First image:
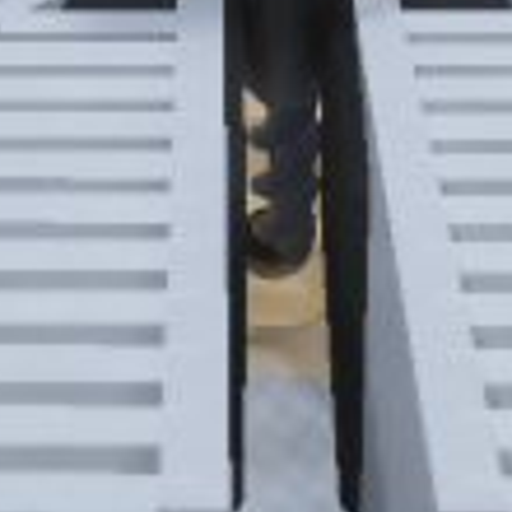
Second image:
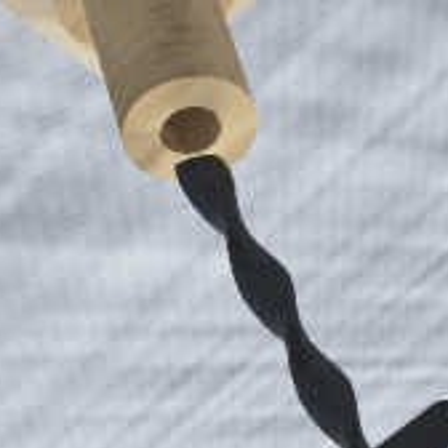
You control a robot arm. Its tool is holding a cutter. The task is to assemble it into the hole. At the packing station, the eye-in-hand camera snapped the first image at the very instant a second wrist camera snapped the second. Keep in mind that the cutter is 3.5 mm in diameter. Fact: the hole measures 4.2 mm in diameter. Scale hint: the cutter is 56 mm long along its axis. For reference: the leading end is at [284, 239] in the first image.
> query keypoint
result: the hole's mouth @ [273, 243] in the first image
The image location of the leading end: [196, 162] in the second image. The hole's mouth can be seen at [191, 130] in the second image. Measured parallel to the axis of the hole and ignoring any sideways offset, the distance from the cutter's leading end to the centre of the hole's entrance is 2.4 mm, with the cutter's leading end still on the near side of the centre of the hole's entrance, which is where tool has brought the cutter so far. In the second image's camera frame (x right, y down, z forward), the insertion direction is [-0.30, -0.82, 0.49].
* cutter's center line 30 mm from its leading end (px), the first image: [283, 79]
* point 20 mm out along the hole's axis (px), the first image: [282, 270]
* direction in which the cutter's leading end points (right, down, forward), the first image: [0.06, 0.34, 0.94]
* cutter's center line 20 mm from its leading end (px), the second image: [331, 402]
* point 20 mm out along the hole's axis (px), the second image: [259, 348]
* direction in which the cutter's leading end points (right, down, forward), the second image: [-0.48, -0.84, 0.24]
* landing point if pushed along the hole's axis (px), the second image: [189, 138]
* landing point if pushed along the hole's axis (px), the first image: [283, 236]
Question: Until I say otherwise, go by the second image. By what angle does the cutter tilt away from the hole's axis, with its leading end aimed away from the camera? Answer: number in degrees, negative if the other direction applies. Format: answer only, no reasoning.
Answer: -14
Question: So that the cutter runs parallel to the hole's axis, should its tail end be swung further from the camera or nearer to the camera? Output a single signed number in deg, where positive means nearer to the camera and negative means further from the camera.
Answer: 14
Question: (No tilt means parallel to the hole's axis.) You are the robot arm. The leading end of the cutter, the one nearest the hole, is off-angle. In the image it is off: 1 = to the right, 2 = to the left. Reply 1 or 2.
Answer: 2
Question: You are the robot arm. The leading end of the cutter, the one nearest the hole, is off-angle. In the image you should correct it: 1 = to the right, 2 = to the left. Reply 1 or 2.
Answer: 1
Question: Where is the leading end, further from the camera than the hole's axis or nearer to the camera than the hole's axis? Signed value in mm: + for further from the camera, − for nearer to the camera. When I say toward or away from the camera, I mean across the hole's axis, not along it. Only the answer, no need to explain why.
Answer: 0.6
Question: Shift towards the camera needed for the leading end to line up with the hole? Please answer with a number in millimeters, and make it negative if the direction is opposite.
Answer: 0.6
